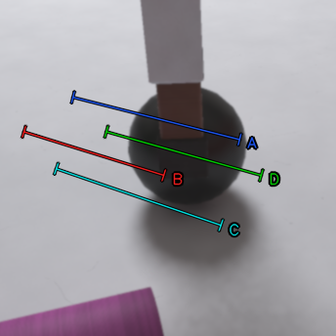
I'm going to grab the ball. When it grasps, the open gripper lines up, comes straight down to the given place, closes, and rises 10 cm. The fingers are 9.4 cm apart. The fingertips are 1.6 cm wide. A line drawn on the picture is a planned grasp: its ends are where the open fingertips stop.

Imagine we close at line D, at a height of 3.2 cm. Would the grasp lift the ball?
Yes
